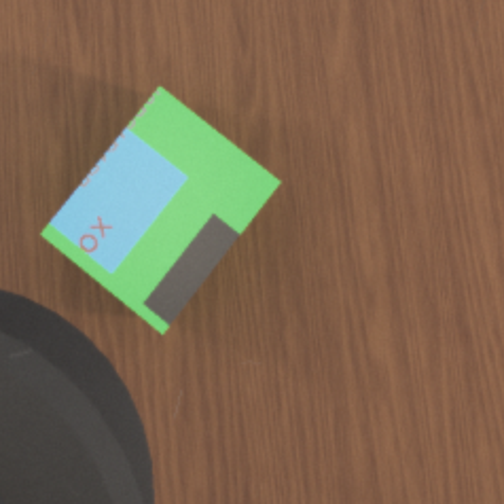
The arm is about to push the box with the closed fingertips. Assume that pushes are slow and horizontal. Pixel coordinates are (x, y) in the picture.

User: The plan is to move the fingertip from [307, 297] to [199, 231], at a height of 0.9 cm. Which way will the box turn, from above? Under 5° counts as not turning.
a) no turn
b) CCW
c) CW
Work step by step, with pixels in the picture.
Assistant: In the picture, it goes mostly left.
The center of mass is at [160, 207].
The push's line passes through the center of mass.
Pushing left, through the center of mass, slides it with almost no turn.
Answer: a
